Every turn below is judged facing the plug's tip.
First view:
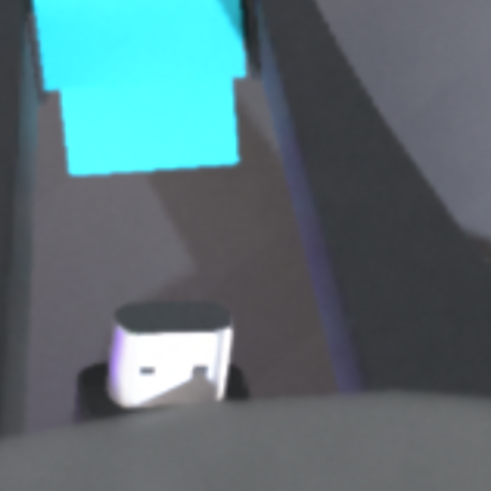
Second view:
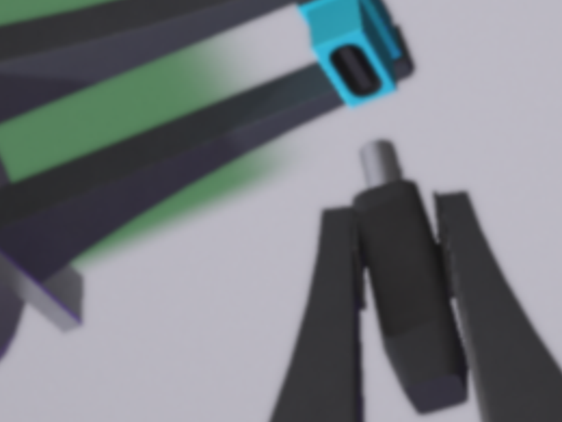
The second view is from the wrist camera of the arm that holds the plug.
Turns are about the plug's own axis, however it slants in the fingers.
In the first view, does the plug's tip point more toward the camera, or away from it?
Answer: Toward

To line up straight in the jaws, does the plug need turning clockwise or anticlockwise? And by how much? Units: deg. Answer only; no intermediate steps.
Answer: 7.4° anticlockwise

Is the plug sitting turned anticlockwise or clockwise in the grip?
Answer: Clockwise
